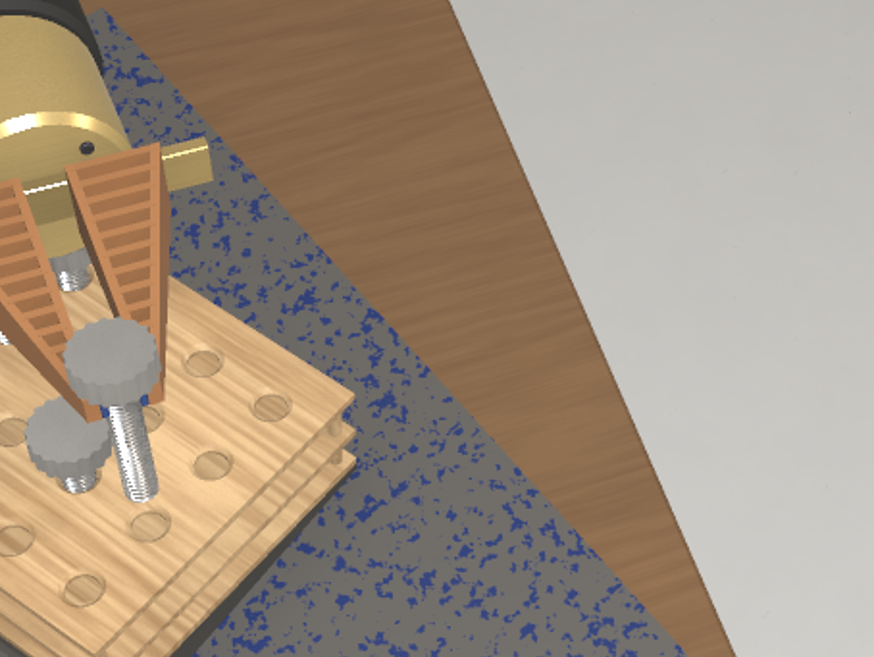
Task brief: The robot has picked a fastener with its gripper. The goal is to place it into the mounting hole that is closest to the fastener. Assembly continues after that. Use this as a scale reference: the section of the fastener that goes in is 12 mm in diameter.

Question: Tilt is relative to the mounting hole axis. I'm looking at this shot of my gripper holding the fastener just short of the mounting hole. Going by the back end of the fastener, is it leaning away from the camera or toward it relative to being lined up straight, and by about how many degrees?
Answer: Away from the camera, 5°
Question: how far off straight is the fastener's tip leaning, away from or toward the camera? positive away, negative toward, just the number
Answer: -5°
